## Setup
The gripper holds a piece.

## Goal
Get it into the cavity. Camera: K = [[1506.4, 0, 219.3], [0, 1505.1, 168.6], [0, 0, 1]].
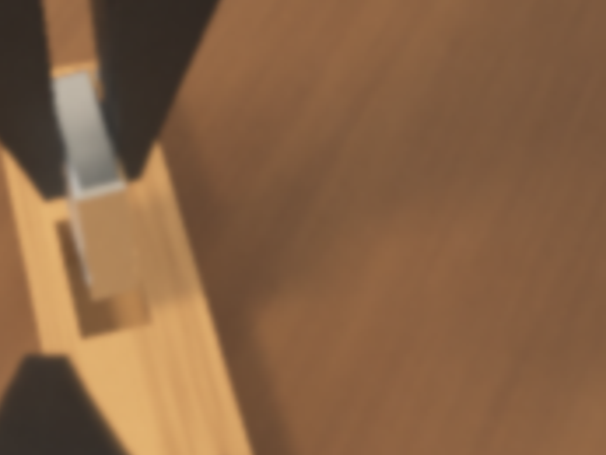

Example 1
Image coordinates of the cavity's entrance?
[102, 271]
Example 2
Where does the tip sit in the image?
[99, 241]
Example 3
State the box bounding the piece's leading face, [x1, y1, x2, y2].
[68, 187, 131, 297]
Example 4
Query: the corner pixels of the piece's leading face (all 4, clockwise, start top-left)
[68, 196], [102, 187], [131, 288], [96, 297]
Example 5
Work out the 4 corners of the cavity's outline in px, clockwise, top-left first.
[53, 221], [122, 206], [153, 323], [80, 340]
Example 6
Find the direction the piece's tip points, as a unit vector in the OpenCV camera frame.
[-0.01, 0.49, 0.87]
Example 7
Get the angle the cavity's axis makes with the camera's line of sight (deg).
36.7°
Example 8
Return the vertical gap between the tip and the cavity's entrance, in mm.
12.2 mm
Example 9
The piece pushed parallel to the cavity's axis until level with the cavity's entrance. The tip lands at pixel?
[105, 281]
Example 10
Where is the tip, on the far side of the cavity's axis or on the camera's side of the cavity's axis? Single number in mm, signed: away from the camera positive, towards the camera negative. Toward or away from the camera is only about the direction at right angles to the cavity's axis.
-2.5
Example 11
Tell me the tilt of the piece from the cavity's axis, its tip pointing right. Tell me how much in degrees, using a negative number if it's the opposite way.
-0.2
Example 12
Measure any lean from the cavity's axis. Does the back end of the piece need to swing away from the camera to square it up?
Yes
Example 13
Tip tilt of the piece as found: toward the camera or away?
As found, the tip is tilted 10.9° away from the camera.
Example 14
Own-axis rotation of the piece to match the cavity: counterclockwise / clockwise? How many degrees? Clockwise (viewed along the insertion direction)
Clockwise, 2.3°
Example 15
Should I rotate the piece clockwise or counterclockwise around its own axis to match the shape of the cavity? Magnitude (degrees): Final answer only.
Clockwise, 2.3°
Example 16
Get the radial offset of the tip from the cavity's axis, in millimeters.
2.5 mm
